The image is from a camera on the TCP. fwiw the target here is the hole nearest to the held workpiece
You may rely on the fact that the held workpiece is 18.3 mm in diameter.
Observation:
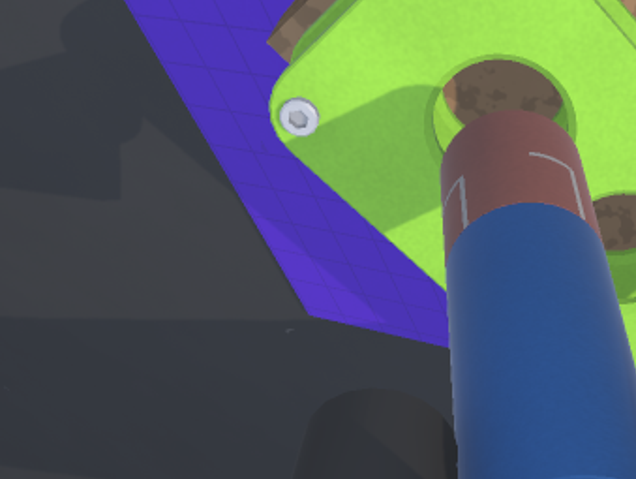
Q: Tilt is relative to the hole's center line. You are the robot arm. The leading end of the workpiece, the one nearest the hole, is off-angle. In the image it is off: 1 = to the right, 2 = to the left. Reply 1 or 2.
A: 2
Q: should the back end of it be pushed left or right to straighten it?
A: left
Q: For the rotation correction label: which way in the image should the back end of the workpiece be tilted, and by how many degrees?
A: Left, 6°
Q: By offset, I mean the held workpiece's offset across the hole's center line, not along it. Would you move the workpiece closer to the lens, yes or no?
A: No
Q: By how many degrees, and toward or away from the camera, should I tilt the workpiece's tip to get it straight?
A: 3 degrees, away from the camera.
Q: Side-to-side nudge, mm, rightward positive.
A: -2 mm
